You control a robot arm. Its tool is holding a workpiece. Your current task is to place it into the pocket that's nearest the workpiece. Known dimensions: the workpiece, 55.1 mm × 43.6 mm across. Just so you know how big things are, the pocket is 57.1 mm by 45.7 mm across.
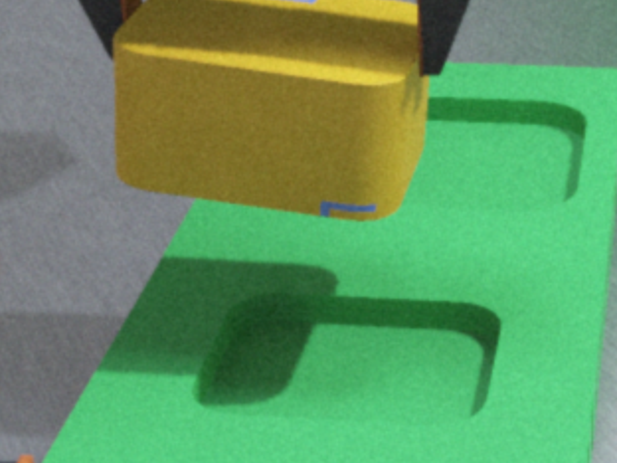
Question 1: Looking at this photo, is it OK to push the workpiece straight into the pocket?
No. Swing the workpiece's rear end 6° left, pivoting on its bottom. Move the workpiece 12.5 mm right and 18.8 mm towards the camera. Then push it straight in.
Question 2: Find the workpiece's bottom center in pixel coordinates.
[275, 157]
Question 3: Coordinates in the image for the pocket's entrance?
[351, 354]
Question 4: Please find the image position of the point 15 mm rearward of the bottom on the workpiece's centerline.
[277, 88]
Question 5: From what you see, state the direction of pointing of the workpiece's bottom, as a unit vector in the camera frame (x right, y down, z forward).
[-0.09, 0.88, 0.47]
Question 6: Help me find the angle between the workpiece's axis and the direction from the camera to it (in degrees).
64
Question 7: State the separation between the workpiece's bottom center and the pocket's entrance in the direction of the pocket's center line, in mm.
35.2
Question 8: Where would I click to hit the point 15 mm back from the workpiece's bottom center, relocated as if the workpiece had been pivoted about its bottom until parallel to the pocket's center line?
[269, 87]
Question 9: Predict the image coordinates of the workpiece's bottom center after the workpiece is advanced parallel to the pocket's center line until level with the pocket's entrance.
[286, 311]
